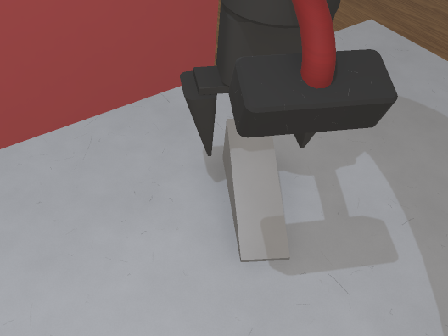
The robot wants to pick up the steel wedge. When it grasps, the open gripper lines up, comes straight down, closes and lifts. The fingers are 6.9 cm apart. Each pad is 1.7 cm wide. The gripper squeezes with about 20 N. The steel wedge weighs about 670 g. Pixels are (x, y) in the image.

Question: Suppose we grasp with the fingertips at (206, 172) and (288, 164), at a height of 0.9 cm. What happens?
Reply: It's held firmly, and lifts cleanly.
